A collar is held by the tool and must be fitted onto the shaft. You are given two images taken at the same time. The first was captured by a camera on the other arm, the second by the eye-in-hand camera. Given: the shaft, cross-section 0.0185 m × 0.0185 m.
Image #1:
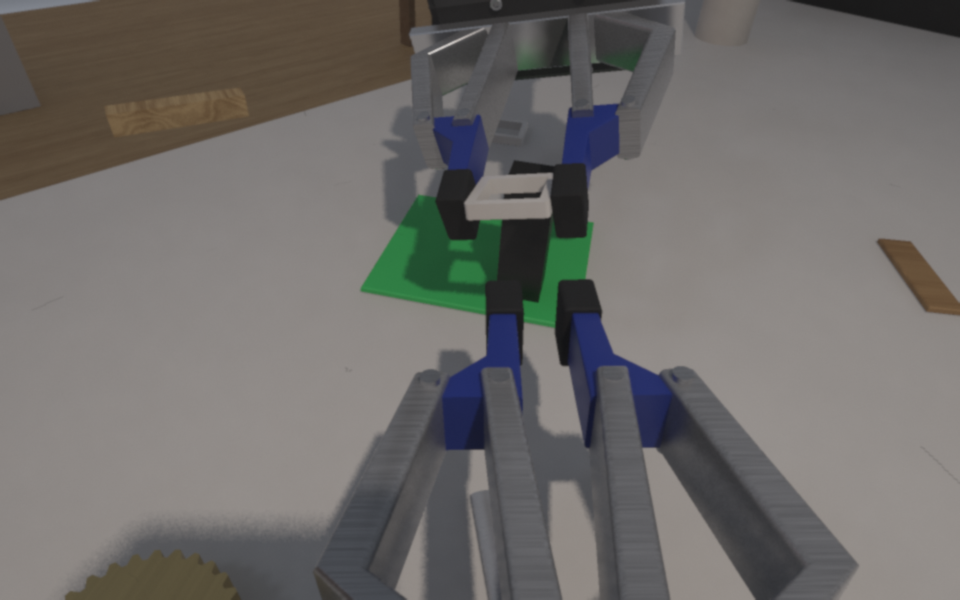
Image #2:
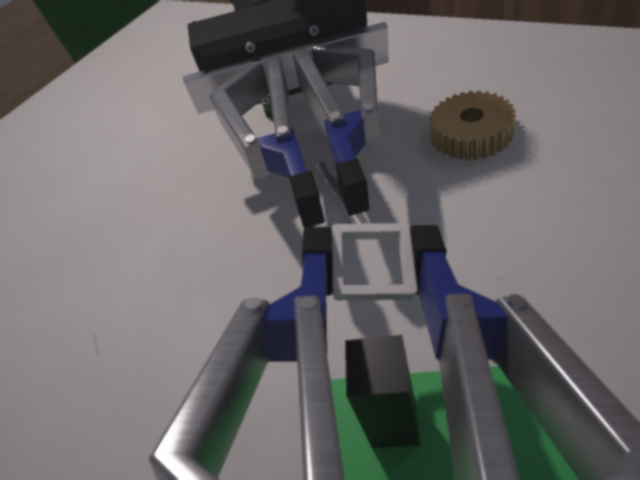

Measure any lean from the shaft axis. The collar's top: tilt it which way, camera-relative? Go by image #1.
Toward the camera.
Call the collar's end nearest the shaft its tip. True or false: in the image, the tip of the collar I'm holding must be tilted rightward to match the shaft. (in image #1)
False
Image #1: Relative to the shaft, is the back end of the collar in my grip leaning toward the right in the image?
No
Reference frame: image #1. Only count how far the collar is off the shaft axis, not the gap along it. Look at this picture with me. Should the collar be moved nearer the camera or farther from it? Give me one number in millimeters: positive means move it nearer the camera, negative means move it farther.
-33 mm
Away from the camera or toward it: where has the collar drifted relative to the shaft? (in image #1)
Toward it
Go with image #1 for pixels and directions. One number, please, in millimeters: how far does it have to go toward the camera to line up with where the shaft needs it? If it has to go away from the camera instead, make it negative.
-33 mm
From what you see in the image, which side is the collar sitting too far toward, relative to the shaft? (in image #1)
The left
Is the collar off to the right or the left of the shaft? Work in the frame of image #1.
It's off to the left.
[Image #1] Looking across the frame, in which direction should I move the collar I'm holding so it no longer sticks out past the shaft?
To the right.
